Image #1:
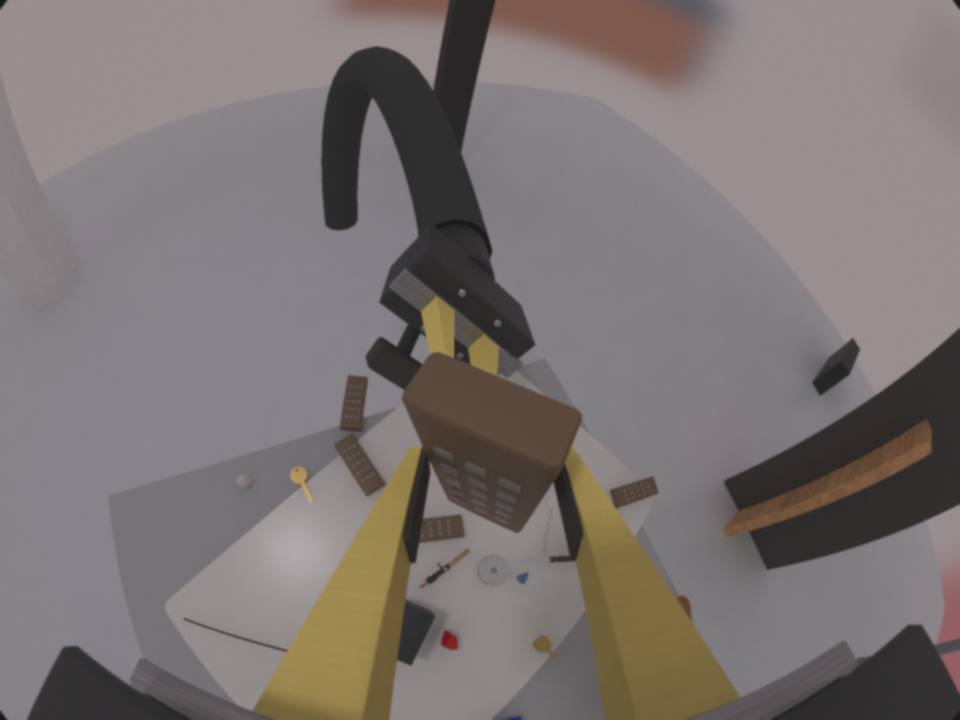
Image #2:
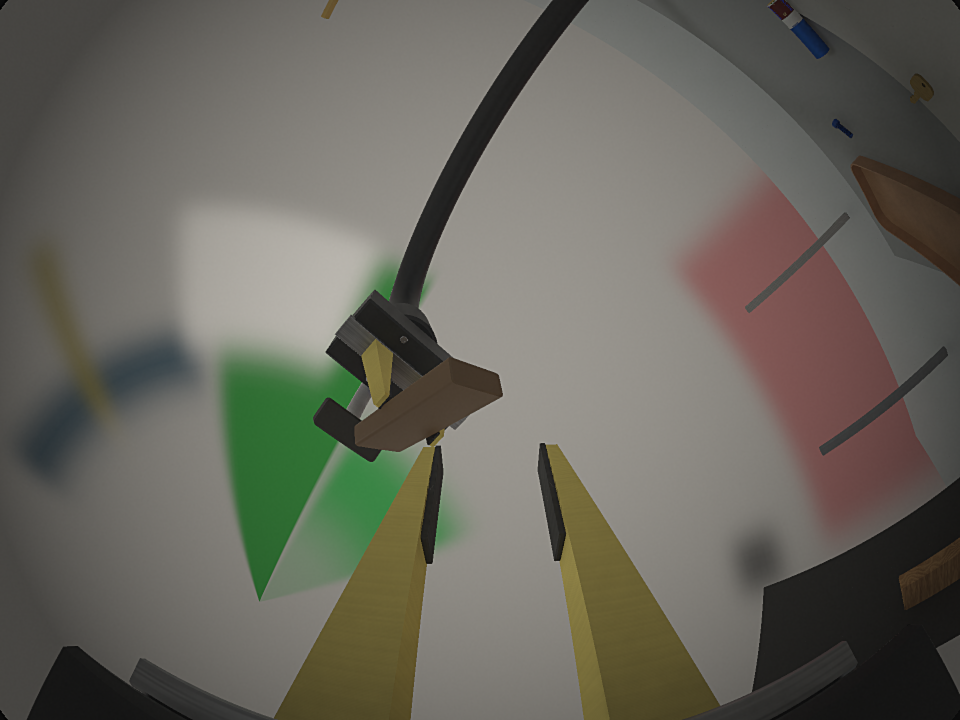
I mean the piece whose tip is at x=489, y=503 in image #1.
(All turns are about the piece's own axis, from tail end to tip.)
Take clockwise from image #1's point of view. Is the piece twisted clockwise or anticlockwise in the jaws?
Clockwise
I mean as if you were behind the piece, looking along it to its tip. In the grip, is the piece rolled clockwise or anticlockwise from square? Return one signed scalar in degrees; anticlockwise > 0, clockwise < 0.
-27
